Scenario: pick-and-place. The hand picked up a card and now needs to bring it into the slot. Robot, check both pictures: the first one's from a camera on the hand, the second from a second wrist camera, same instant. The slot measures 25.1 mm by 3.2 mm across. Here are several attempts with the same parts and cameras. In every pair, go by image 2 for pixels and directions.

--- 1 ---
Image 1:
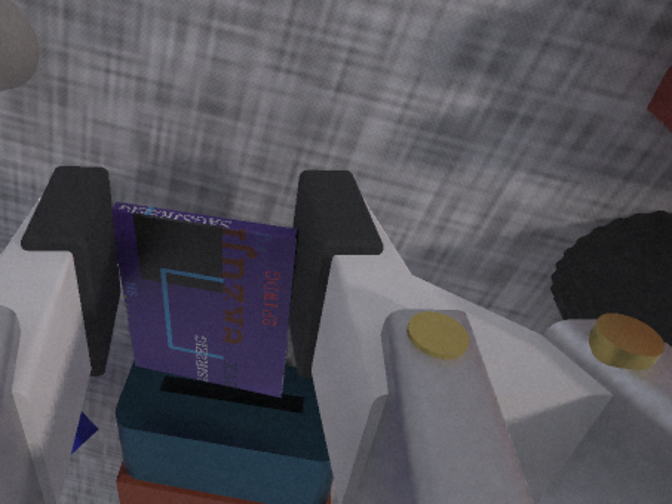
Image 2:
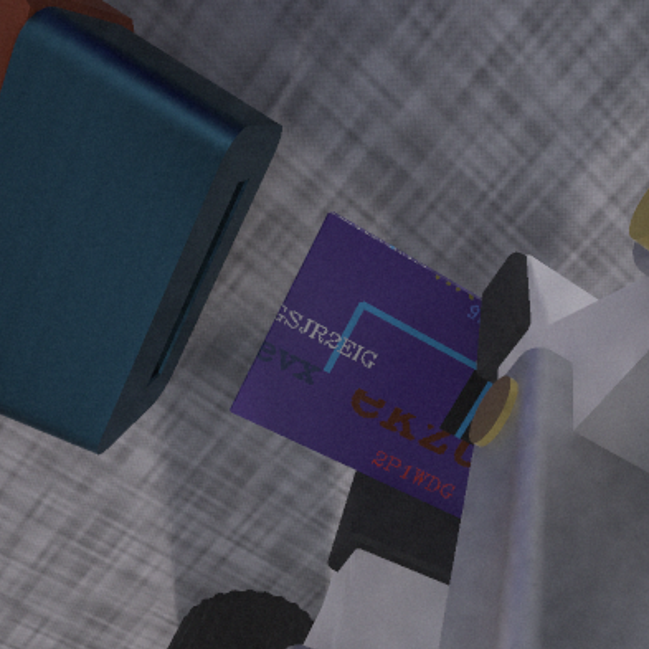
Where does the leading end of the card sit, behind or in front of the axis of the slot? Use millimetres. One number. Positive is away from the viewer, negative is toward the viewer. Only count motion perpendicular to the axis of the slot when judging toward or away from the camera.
-5.2
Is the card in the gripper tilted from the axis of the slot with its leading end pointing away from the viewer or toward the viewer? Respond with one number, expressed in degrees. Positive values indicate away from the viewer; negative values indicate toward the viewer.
2
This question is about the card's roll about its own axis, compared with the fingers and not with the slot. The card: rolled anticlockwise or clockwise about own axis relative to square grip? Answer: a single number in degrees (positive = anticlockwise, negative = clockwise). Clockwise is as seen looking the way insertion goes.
-15
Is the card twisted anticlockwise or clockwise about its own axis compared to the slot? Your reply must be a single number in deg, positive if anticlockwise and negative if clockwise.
-5
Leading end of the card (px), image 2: (278, 313)
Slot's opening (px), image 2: (196, 286)
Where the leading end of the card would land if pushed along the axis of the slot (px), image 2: (193, 268)

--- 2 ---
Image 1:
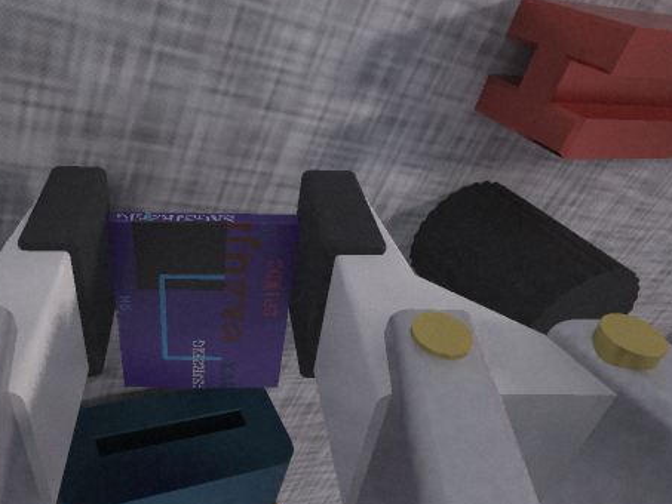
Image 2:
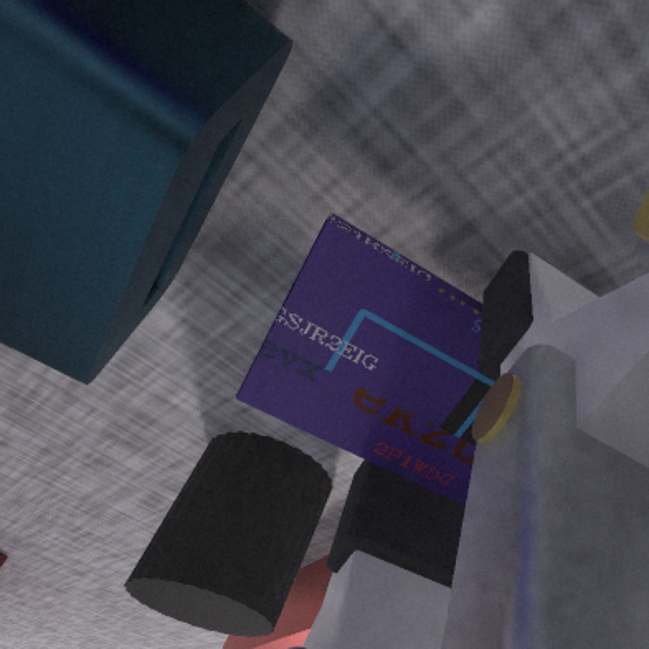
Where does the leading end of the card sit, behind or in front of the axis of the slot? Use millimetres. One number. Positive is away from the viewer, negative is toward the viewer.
2.8
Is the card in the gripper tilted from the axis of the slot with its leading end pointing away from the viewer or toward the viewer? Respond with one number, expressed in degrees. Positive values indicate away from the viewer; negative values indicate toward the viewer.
6
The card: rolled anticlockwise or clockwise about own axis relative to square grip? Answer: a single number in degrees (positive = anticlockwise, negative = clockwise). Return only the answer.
0
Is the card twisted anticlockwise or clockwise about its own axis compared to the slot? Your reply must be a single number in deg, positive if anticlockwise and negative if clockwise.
-18
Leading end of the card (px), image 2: (279, 312)
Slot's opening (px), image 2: (184, 227)
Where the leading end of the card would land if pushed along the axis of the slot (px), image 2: (175, 247)

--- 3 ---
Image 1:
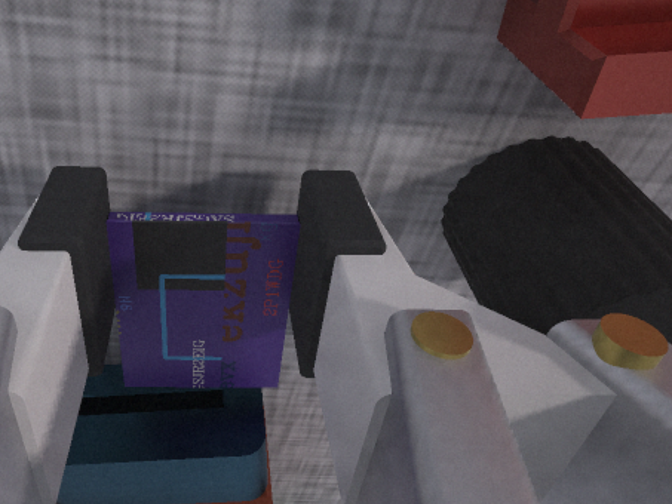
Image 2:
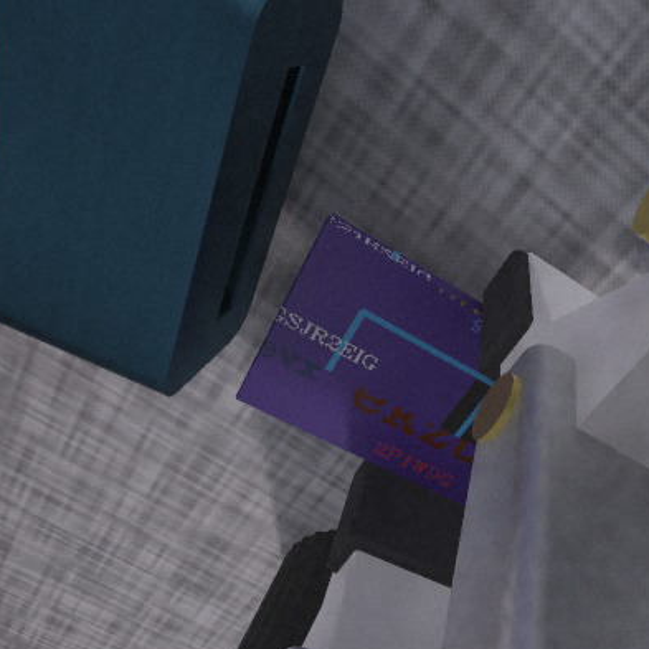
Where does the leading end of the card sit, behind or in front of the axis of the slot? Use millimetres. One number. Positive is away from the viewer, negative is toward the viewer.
4.4
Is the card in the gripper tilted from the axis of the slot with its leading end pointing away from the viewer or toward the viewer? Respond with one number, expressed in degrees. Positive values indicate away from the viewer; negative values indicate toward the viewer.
-8
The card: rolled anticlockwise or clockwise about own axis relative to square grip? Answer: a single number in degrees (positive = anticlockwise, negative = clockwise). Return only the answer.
0
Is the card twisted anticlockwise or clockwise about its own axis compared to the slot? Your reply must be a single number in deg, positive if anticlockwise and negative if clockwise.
0
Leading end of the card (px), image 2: (279, 312)
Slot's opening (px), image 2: (256, 204)
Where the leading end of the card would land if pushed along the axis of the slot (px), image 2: (231, 289)

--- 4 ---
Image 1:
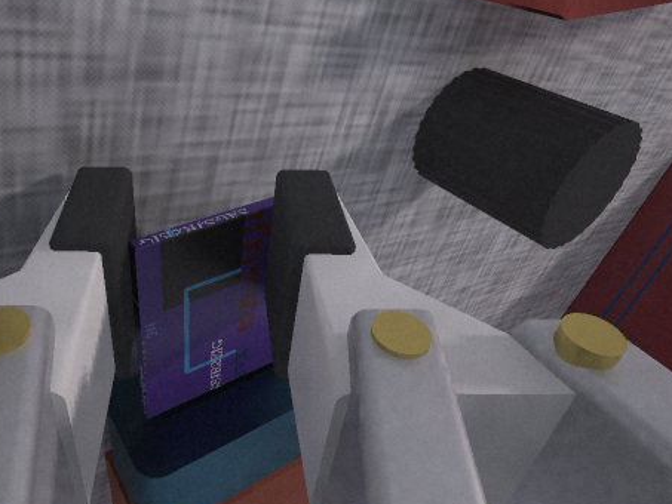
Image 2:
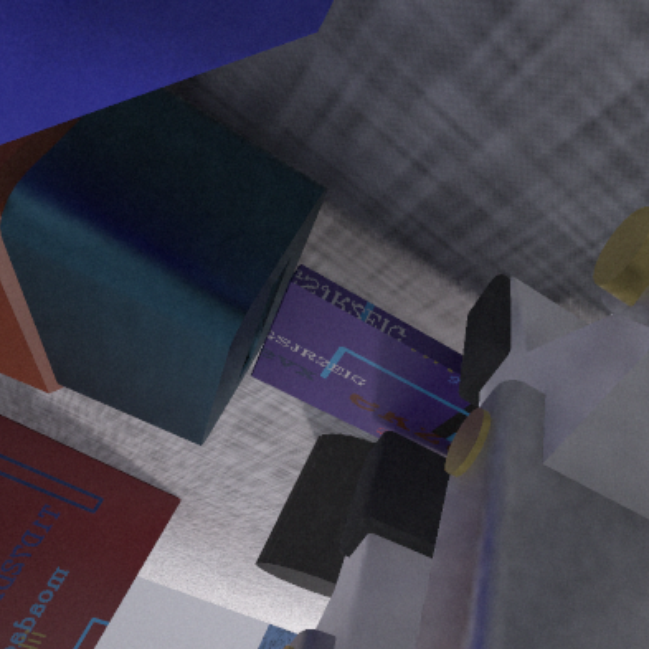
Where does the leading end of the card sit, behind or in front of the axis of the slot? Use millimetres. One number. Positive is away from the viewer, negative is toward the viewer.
-2.5
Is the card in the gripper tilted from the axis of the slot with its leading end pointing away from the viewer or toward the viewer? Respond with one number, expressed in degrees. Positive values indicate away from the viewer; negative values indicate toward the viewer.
0
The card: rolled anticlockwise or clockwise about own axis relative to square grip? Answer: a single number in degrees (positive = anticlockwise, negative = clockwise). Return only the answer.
29
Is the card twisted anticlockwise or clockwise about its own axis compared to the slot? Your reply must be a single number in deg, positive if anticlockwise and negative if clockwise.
0
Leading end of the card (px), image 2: (271, 327)
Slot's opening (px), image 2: (260, 328)
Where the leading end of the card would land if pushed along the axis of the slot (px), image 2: (261, 322)

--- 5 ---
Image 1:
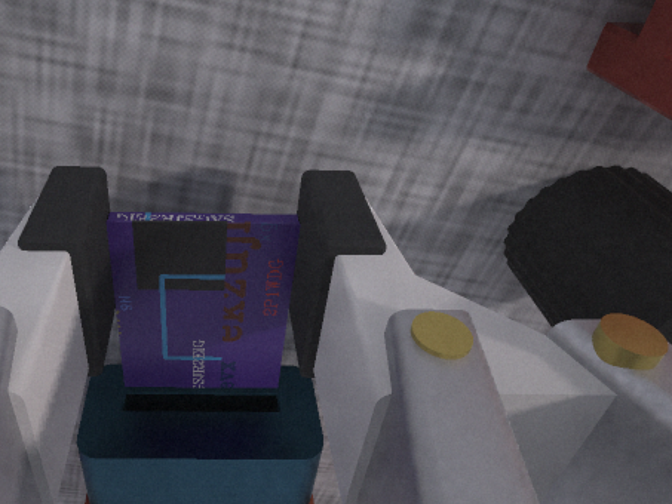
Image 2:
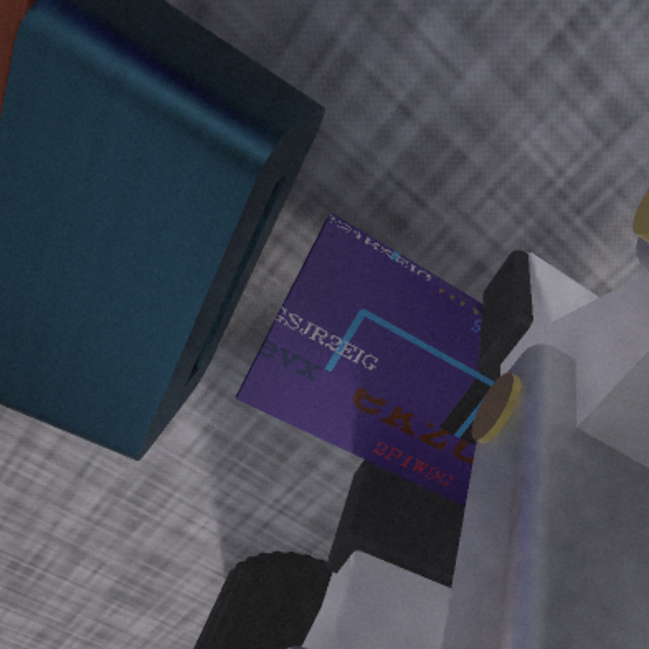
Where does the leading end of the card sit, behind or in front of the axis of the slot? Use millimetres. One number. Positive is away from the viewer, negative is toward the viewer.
0.0
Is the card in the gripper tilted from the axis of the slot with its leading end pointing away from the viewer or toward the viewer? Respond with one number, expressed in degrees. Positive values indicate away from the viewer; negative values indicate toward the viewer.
0
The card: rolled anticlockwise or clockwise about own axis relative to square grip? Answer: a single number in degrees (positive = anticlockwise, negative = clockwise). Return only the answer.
0
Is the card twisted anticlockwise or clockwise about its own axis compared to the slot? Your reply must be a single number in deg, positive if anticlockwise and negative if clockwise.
0
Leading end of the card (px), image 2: (279, 312)
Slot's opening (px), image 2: (232, 287)
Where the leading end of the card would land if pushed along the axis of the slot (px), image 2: (232, 287)

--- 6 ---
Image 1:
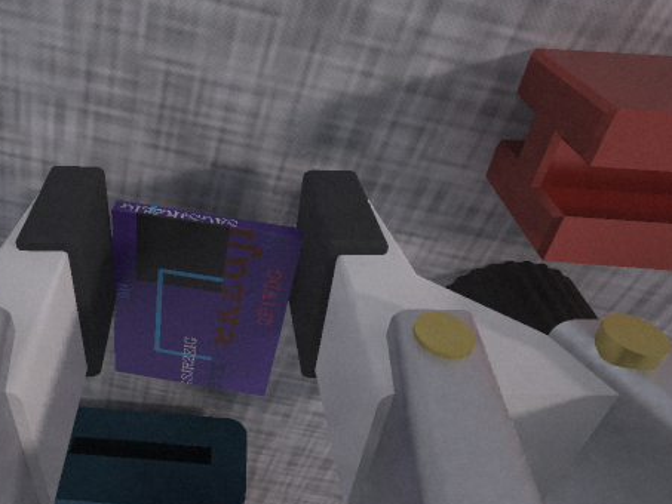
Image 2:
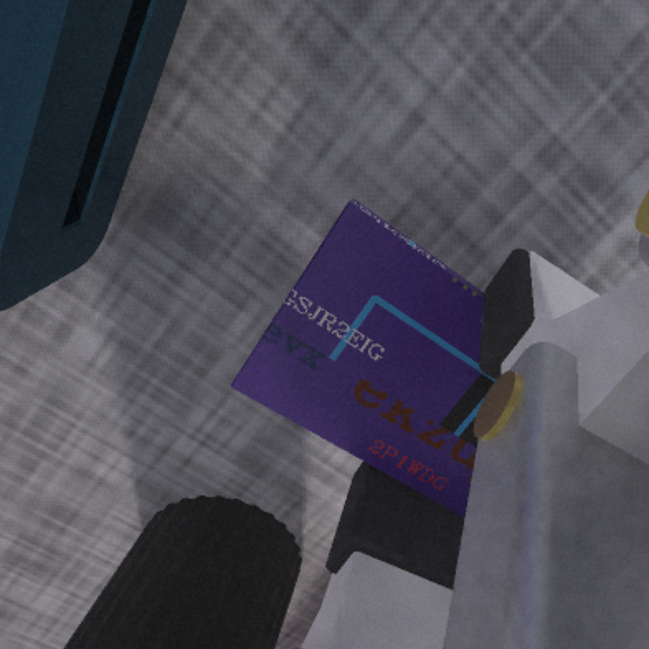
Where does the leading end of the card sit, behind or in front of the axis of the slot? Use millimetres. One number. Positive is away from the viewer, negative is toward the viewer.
4.5
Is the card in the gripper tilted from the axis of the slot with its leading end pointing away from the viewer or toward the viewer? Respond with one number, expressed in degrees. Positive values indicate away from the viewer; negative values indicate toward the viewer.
-1
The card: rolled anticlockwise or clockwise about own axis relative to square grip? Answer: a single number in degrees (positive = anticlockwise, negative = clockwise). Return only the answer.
-8
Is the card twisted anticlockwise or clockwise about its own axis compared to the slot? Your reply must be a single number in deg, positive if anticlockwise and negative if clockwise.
-3
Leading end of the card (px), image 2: (287, 296)
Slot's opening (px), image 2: (113, 99)
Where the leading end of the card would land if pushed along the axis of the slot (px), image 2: (90, 189)
